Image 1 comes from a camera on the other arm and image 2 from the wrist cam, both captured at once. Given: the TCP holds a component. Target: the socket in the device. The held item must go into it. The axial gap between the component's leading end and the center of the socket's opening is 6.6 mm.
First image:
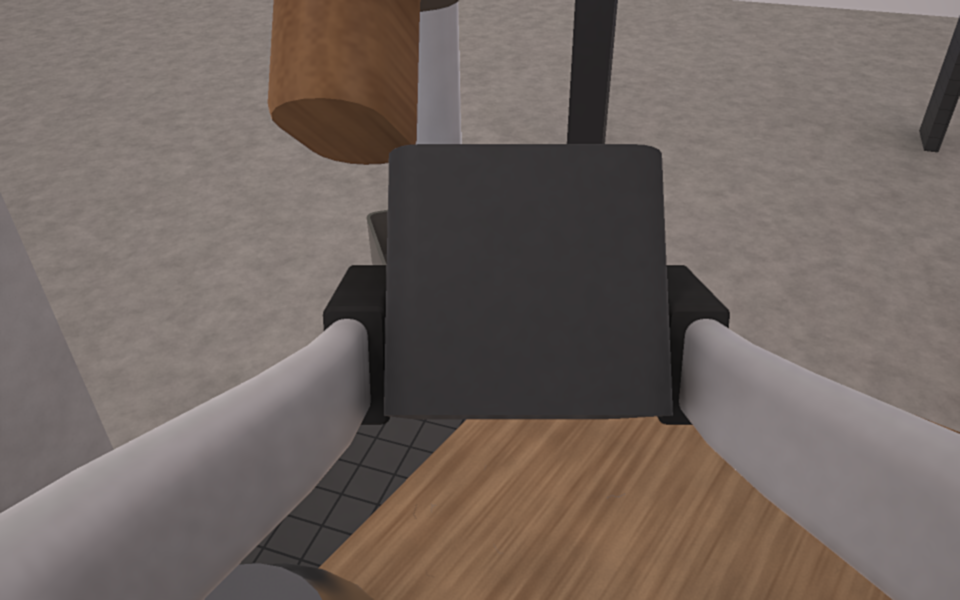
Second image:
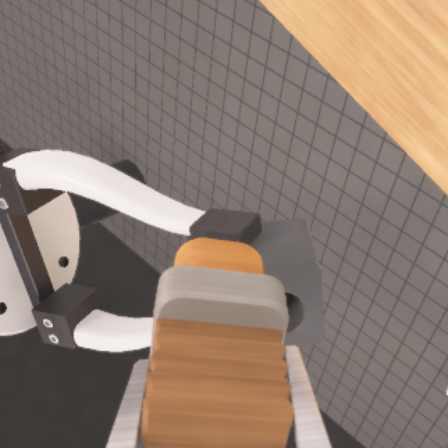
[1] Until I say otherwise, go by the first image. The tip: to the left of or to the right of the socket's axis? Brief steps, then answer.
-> Tip at (345, 135), socket at (533, 204)
Gap along the axis ≈ 6.6 mm
Pushed straight in, it lands at (344, 182)
Its miss has a component of 188.8 px left
Scale that way ≈ 7.1 px/mm
Offset = 188.8 / 7.1 = 26.6 mm
Final answer: Left
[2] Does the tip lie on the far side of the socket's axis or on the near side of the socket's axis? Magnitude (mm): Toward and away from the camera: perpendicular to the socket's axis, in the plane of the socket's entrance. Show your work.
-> The first image: tip at (345, 135), socket at (533, 204)
The second image: tip at (219, 262), socket at (263, 317)
Let g be the gap along the axis, d the offset away from the first image's camera, and s the offset to the right in the first image
s ≈ -26.6 mm
In the first image it looks 9.9 mm out along the axis: 0.96 g - 0.28 d - 0.03 s = 9.9
In the second image it looks -11.3 mm across the axis (right is positive): 1.0 d + 0.07 s = -11.3
Solving: g = 6.7 mm, d = -9.4 mm
Final answer: Near side, 9.4 mm
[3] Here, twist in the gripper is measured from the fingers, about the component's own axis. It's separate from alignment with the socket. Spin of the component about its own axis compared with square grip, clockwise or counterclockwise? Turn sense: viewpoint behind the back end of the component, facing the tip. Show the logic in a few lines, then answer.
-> Across its tip, its midline runs from (296, 140) to (397, 129)
Square in the fingers, that would run from (291, 135) to (400, 134)
So it's rolled about 13° clockwise
Final answer: Clockwise
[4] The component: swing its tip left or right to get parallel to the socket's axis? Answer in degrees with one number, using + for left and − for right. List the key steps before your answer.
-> Tip at (345, 135)
10 mm back along its center line: (348, 66)
If it were straight, that would be at (347, 66)
The difference has a component of 0.8 px right
At about 7.3 px/mm, that's 0.8 / 7.3 = 0.1 mm
Its back end leans asin(0.1 / 10) = 1° that way, so its tip points left
Final answer: -1
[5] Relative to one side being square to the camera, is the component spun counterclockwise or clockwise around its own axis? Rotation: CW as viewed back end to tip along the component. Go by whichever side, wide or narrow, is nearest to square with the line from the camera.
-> Clockwise
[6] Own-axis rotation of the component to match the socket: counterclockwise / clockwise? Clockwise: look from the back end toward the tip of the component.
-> Counterclockwise
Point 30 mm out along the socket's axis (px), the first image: (531, 16)
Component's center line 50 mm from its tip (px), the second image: (218, 375)
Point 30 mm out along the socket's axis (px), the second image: (269, 377)
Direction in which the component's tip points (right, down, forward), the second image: [-0.13, -0.54, 0.83]
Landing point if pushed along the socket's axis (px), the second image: (219, 251)
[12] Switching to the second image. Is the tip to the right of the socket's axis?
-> No
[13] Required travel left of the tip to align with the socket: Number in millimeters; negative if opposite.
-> -12.7
